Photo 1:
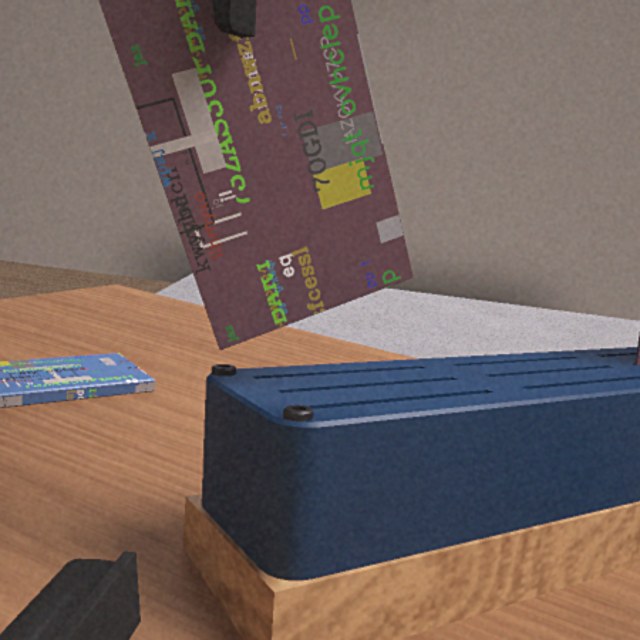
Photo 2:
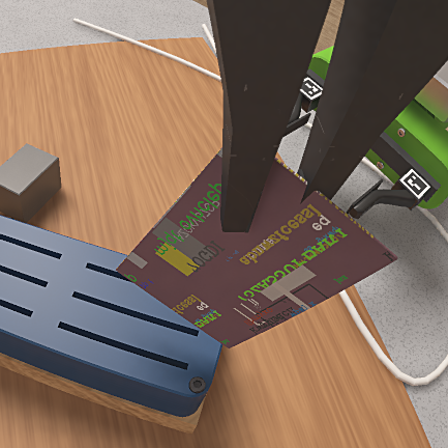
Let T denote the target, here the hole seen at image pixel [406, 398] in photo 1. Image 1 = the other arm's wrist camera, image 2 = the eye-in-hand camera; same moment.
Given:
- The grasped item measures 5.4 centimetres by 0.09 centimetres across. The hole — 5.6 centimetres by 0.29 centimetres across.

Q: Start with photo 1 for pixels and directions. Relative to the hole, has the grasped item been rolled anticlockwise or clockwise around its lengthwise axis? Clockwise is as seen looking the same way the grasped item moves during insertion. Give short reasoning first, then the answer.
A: Across its tip, its midline runs from (225, 348) to (408, 279)
Matched to the hole, that would run from (230, 352) to (400, 276)
So it's rolled about 9° clockwise
Final answer: Clockwise
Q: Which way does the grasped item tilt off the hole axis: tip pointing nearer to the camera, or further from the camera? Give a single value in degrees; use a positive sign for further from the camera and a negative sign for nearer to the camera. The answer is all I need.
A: 13
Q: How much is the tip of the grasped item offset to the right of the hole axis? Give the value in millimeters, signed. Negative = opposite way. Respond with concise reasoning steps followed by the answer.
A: Tip at (320, 312), hole at (406, 398)
Gap along the axis ≈ 19.4 mm
Pushed straight in, it lands at (316, 386)
Its miss has a component of 91.6 px to the left
Scale that way ≈ 3.93 px/mm
Offset = 91.6 / 3.93 = 23.3 mm
Final answer: -23.3
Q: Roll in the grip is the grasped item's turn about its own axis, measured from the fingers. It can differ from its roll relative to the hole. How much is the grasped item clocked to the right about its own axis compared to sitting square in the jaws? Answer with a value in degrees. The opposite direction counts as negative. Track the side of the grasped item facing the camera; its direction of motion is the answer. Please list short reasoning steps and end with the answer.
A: Across its tip, its midline runs from (225, 348) to (408, 279)
Square in the fingers, that would run from (253, 357) to (375, 274)
So it's rolled about 31° to the left
Final answer: -31
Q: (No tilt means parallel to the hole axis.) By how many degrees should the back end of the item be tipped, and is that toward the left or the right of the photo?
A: 17°, toward the right.
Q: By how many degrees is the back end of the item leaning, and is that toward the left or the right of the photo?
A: 17°, toward the left.
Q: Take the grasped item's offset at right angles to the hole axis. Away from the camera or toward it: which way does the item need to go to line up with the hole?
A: toward
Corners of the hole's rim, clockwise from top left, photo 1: (305, 406), (487, 389), (494, 392), (310, 409)
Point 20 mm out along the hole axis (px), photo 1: (413, 319)
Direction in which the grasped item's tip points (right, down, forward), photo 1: [0.23, 0.90, 0.37]
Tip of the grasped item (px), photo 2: (173, 310)
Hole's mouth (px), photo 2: (145, 283)
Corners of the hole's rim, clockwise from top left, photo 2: (87, 262), (208, 299), (206, 305), (85, 267)
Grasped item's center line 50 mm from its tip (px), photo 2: (246, 257)
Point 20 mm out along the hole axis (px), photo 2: (147, 259)
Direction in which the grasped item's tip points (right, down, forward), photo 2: [-0.36, 0.49, 0.79]
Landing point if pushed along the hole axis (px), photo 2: (169, 330)
